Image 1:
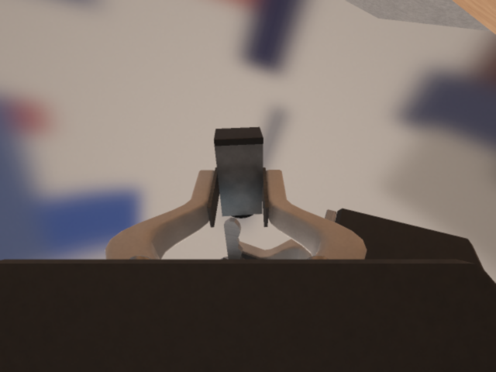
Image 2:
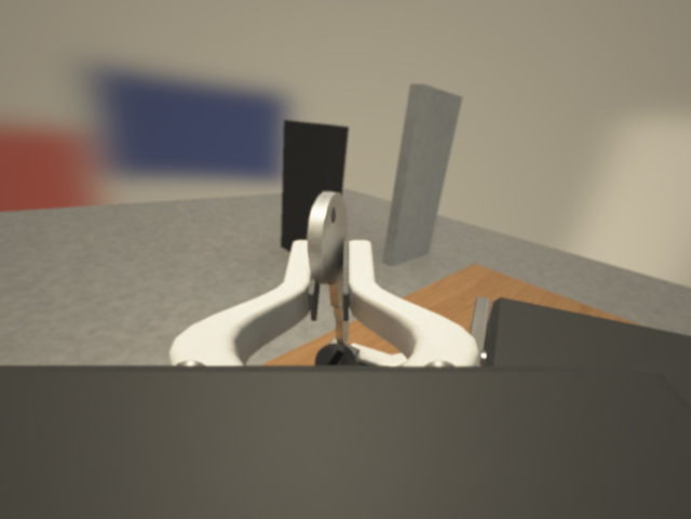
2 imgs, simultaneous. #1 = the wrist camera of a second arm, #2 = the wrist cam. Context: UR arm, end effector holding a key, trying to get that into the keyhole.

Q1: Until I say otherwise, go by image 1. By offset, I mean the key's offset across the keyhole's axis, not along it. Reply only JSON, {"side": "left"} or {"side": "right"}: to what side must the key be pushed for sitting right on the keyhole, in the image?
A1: {"side": "right"}
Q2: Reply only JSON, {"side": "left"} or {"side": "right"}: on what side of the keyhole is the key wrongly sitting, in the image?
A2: {"side": "left"}
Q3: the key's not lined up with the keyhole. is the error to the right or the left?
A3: to the left
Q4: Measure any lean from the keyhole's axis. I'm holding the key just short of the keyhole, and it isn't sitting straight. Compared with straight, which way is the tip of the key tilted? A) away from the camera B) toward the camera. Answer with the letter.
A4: B
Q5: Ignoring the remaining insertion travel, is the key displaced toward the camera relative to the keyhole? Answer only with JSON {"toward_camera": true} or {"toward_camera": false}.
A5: {"toward_camera": true}
